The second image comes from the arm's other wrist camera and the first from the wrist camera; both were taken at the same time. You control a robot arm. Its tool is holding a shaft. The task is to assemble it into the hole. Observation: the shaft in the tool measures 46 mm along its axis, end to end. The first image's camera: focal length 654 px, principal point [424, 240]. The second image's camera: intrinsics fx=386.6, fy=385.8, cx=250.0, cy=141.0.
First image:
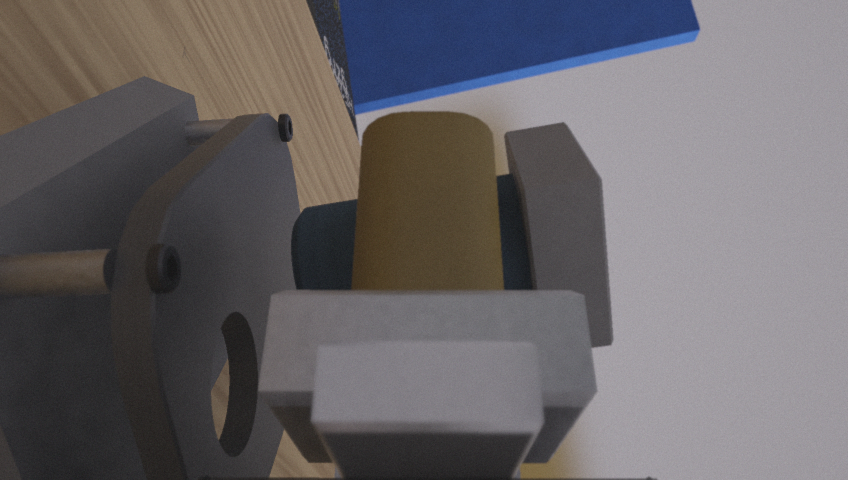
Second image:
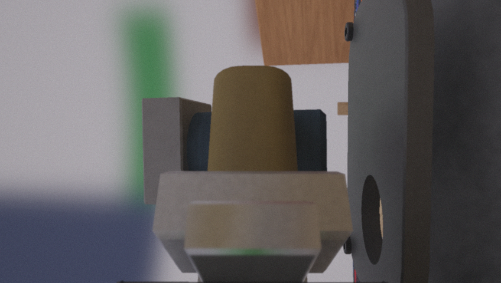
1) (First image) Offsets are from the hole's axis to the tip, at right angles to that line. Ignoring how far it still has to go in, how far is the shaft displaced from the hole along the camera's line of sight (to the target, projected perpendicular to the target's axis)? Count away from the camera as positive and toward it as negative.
+9.0 mm

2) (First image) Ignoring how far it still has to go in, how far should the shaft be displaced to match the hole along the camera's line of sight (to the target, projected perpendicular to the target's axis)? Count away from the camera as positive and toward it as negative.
-9.0 mm

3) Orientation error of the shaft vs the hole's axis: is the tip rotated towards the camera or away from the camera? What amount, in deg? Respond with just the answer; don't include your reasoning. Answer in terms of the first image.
away, 4°

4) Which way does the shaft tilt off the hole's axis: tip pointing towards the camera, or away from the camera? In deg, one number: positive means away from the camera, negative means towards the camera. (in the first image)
+4

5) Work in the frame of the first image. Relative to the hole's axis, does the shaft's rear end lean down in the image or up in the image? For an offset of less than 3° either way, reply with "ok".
up
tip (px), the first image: [308, 269]
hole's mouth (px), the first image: [237, 382]
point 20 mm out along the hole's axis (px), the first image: [370, 376]
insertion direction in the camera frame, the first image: [-1.00, 0.05, 0.04]
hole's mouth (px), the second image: [370, 218]
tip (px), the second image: [326, 147]
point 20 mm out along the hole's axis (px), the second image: [286, 217]
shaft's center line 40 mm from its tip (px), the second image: [182, 148]
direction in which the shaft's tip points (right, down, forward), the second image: [0.98, -0.01, -0.19]
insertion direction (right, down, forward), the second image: [1.00, 0.00, -0.07]
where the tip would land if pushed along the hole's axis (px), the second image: [362, 147]
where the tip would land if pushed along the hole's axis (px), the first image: [253, 272]

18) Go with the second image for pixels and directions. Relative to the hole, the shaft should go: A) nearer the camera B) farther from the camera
A

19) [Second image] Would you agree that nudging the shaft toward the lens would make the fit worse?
No

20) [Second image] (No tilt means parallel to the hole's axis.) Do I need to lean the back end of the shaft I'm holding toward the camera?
Yes.

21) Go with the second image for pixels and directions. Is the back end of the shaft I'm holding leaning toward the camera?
No.
